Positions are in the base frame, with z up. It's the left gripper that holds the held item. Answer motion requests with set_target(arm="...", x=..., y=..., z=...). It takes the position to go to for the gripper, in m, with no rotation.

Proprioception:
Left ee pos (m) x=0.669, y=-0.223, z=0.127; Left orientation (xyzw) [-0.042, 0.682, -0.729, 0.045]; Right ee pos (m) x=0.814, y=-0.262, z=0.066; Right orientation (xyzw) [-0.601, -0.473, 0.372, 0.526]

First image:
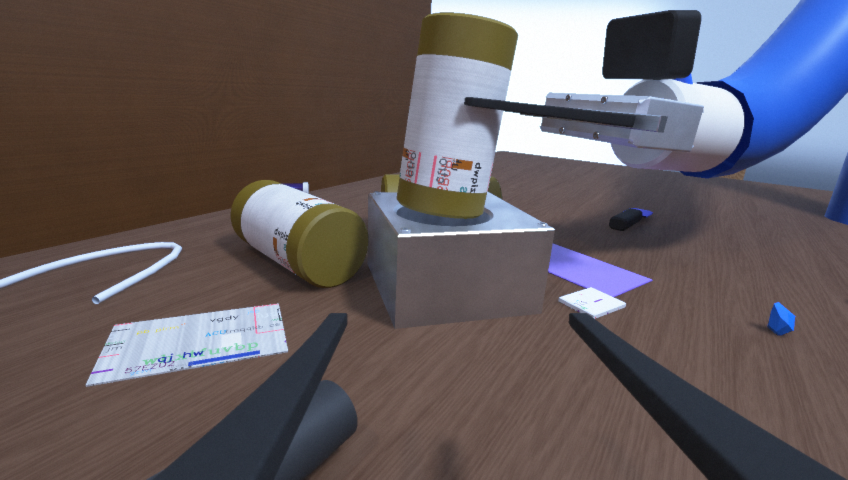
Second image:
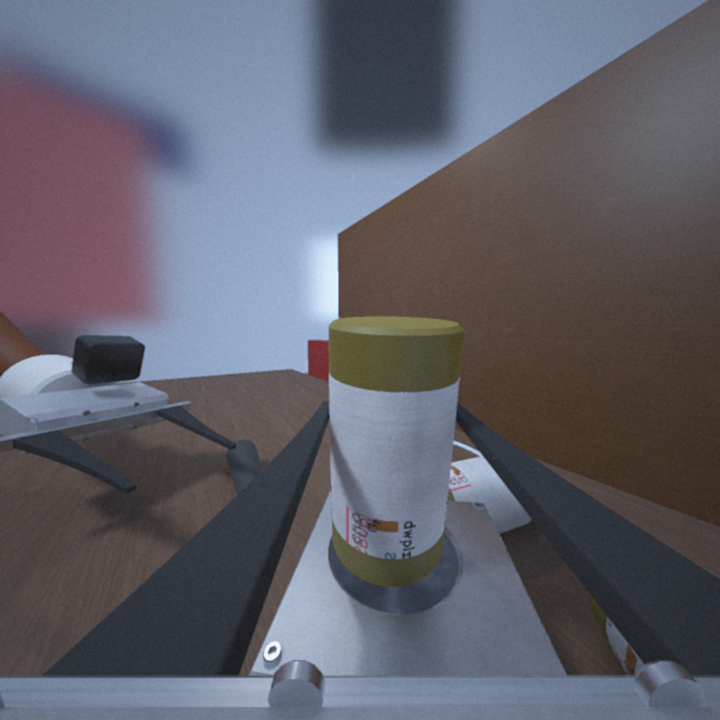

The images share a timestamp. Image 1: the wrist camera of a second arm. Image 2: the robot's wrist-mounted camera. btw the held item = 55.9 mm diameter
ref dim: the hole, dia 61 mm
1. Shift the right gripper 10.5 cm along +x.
set_target(arm="right", x=0.919, y=-0.262, z=0.066)
